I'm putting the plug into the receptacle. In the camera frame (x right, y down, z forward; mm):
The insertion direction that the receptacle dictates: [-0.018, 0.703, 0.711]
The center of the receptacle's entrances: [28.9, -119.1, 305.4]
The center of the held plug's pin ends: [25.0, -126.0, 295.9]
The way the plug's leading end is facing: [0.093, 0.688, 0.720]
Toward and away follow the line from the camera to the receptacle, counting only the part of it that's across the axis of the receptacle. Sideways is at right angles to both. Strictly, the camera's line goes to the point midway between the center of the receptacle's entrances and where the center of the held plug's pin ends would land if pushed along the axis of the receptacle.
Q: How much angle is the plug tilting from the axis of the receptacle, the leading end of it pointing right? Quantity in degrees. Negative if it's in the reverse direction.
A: 6.2

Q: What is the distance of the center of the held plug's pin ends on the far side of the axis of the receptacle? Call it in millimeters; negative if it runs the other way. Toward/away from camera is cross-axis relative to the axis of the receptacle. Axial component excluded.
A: -2.2

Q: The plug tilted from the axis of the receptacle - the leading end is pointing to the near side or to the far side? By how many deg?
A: Far side, 1.6°

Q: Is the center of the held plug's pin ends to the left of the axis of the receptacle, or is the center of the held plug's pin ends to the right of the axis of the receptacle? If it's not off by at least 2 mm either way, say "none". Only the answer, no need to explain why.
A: Left
